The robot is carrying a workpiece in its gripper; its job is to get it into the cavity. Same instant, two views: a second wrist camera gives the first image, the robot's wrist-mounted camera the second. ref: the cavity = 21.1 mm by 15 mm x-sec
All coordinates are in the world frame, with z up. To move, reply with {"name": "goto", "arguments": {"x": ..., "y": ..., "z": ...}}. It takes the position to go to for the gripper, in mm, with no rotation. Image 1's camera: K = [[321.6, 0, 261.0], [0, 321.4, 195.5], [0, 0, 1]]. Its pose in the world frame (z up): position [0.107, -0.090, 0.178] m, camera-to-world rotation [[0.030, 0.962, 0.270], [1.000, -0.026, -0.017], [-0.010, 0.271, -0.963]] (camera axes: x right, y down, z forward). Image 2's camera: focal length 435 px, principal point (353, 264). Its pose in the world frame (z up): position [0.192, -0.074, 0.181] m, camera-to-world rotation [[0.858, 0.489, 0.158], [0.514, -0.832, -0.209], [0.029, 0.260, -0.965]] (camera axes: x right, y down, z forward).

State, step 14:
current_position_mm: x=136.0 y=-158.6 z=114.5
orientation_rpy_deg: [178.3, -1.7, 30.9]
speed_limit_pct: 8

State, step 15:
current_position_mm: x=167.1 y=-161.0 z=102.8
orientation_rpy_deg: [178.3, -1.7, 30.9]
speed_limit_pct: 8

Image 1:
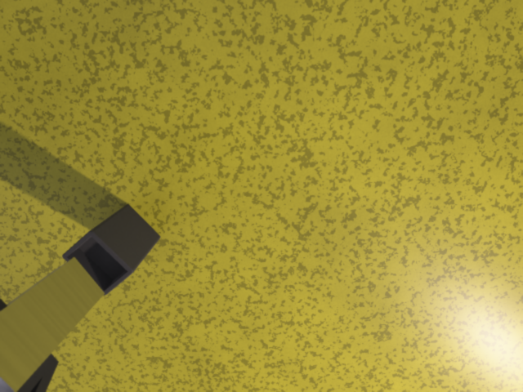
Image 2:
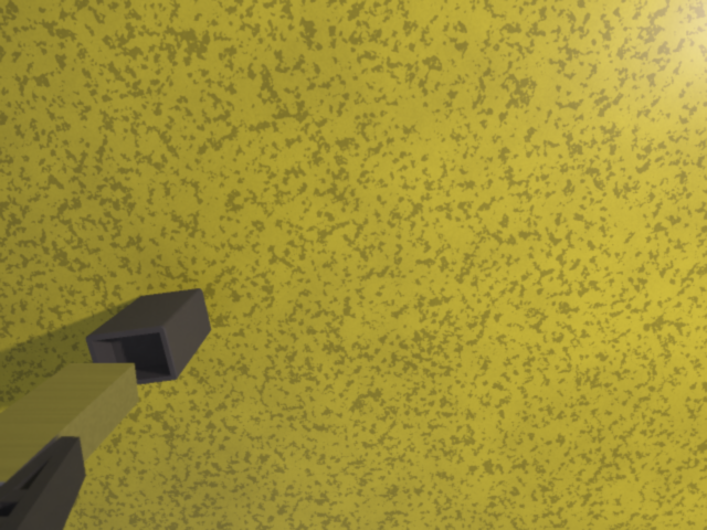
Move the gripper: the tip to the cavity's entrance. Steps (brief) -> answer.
Now at x=167.1 y=-161.0 z=102.8
Move by x=0.5 y=-0.7 z=-15.6
x: 167.1 + 0.5 = 167.6
y: -161.0 - 0.7 = -161.7
z: 102.8 - 15.6 = 87.2
Answer: {"name": "goto", "arguments": {"x": 167.6, "y": -161.7, "z": 87.2}}

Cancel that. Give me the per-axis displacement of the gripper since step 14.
x=31.1 y=-2.4 z=-11.7
